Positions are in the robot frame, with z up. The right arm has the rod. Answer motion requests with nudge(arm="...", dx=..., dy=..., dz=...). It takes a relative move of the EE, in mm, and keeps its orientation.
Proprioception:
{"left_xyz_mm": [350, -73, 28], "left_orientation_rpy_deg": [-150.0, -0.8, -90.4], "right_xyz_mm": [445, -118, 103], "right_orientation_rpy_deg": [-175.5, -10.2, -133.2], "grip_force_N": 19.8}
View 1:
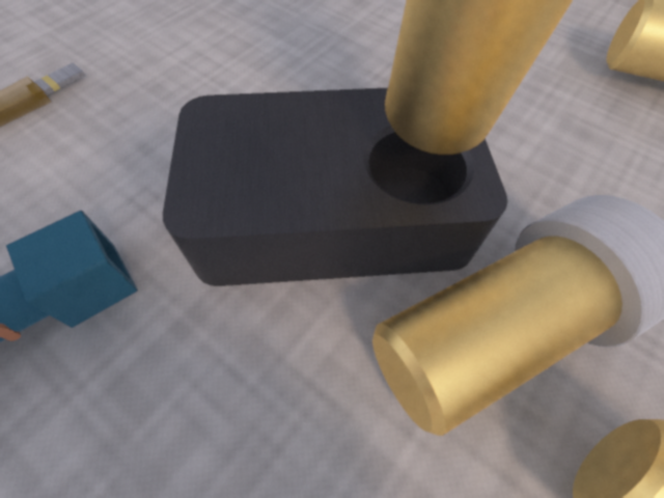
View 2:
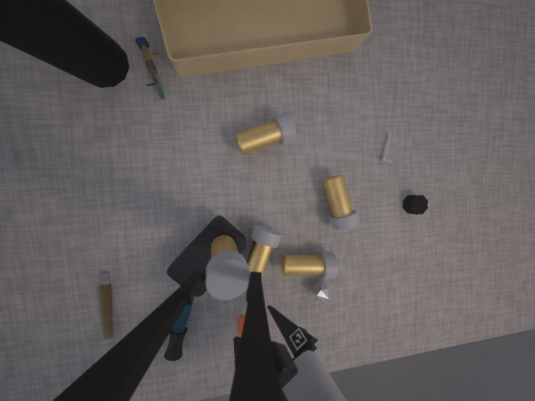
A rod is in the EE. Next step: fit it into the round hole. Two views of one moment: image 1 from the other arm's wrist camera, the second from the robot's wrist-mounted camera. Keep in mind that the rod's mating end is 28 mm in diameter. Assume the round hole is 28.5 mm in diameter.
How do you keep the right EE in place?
nudge(arm="right", dx=0, dy=0, dz=0)
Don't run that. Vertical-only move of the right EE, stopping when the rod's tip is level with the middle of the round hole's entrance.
nudge(arm="right", dx=0, dy=0, dz=-14)
